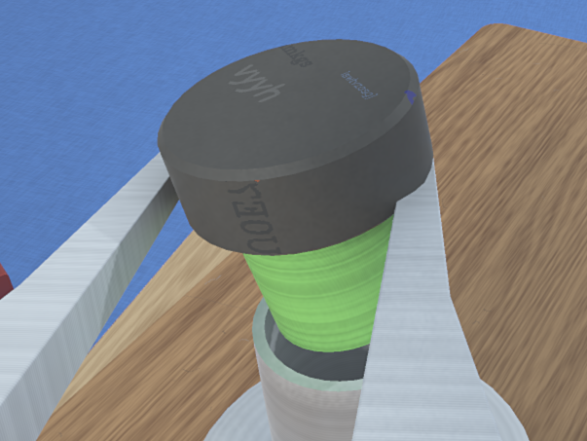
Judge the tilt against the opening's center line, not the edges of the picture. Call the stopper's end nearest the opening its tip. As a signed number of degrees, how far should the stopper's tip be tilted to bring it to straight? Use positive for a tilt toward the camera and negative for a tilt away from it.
-3°

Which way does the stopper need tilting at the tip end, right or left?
Left

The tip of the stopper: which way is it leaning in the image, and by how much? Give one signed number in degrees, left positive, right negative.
-9°

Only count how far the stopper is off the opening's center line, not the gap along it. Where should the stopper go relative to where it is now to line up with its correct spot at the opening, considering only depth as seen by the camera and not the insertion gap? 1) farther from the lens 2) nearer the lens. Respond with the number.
2

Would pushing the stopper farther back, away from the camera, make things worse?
Yes
